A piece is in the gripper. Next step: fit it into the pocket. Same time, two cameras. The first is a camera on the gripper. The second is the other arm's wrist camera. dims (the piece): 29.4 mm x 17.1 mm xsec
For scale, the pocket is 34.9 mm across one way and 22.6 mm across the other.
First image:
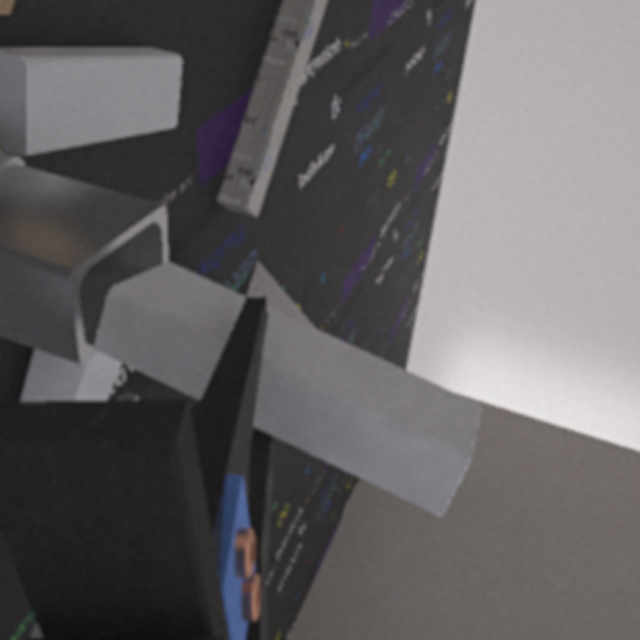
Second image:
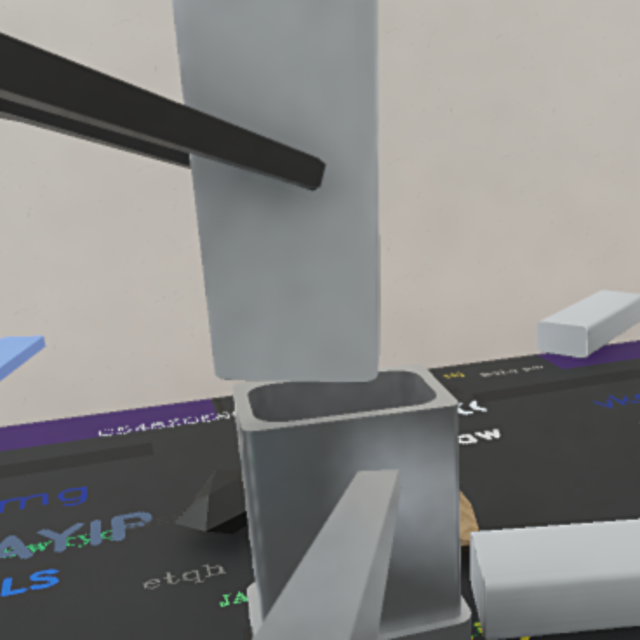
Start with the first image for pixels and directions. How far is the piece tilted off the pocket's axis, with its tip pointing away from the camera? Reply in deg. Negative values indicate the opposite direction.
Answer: -6

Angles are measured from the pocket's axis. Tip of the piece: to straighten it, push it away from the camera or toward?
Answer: Away

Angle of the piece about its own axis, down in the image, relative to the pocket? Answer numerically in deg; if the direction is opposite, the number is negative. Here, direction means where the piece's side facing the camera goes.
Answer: -16

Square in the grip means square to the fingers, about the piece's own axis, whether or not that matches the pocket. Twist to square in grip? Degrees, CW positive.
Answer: -16°

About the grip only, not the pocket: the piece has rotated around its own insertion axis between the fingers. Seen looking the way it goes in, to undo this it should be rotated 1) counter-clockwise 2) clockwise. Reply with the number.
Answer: 1

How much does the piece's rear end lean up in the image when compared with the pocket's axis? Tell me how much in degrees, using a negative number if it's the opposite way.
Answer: -7

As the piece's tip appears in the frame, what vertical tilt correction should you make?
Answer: Tip tilted down

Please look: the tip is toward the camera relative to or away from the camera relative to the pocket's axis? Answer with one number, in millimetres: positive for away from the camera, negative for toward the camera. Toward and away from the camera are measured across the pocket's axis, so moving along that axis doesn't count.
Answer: -5.9

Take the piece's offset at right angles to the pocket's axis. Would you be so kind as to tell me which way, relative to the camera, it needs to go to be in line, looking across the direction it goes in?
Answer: Away from the camera
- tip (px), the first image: [133, 303]
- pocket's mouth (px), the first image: [125, 282]
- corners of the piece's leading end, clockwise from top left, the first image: [108, 287], [171, 259], [155, 316], [91, 353]
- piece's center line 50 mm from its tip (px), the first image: [319, 390]
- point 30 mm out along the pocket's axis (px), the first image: [231, 315]
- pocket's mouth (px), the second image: [342, 394]
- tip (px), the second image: [300, 361]
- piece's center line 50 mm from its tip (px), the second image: [284, 80]
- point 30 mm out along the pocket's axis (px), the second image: [331, 238]
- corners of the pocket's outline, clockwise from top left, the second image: [244, 386], [413, 368], [444, 401], [256, 425]
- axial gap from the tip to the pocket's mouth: 7.4 mm
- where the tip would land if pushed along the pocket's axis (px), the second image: [304, 397]
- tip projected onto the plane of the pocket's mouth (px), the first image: [107, 295]

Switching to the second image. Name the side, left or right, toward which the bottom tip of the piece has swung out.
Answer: left

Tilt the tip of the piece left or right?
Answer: Right
